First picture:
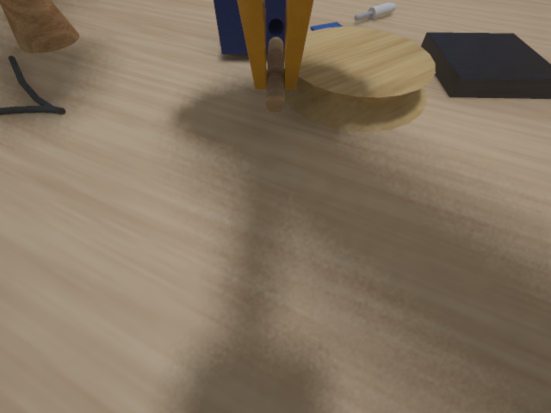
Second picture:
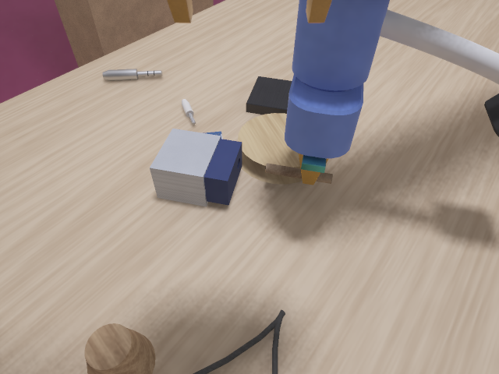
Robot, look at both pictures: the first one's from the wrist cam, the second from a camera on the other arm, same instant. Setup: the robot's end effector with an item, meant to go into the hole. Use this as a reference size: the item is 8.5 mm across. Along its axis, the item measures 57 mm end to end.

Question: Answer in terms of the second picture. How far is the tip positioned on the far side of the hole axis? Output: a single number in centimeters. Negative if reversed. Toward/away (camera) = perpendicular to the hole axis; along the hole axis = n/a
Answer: 0.0
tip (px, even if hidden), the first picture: [275, 45]
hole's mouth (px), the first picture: [276, 27]
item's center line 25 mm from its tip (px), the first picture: [275, 67]
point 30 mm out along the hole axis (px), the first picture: [275, 49]
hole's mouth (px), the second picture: [238, 163]
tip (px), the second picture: [265, 167]
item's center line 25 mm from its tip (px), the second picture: [294, 172]
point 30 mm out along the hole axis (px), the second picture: [272, 168]
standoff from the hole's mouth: 2.4 cm
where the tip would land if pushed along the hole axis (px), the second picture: [238, 163]
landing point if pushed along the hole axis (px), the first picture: [276, 27]
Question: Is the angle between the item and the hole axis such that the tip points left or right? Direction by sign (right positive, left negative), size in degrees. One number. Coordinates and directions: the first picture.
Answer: 0
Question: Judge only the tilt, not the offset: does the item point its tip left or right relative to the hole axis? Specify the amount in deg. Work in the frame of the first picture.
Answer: 0°
